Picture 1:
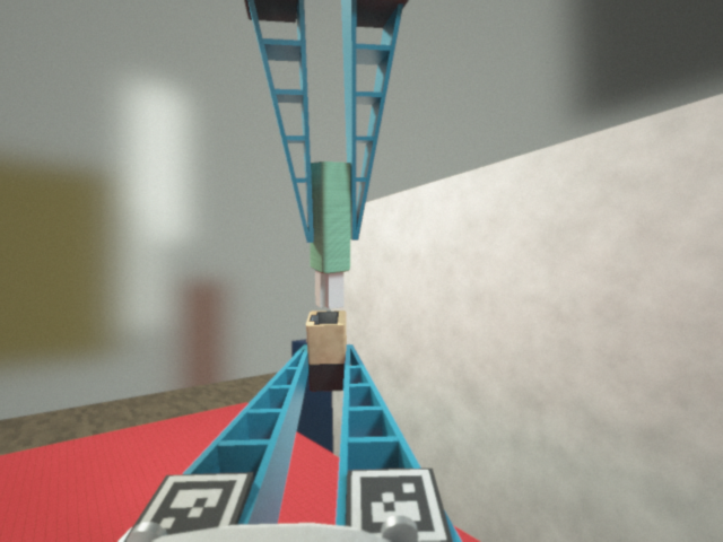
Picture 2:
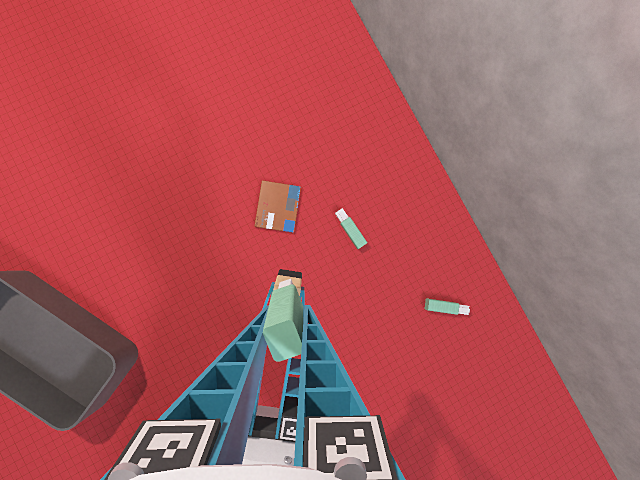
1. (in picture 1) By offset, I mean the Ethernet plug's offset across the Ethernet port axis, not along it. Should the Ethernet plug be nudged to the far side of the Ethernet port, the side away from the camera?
No
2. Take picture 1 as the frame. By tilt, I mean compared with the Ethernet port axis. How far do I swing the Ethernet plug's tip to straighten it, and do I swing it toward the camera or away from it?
1.7°, away from the camera
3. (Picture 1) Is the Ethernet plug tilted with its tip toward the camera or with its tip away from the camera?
It's tilted 1.7° with its tip toward the camera.
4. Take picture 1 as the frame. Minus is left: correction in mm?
-1.6 mm
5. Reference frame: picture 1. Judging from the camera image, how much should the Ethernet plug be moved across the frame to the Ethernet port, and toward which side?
1.6 mm toward the left
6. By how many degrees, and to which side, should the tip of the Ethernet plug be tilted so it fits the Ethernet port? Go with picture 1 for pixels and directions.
1.6° to the right
